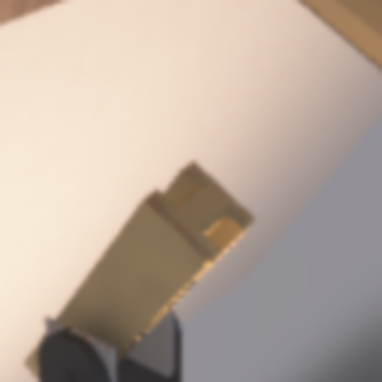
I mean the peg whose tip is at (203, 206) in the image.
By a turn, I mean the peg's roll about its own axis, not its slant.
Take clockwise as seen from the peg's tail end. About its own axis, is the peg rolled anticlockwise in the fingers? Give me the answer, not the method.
No
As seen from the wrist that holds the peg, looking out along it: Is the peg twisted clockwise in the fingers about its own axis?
Yes
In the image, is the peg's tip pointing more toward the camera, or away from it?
Toward
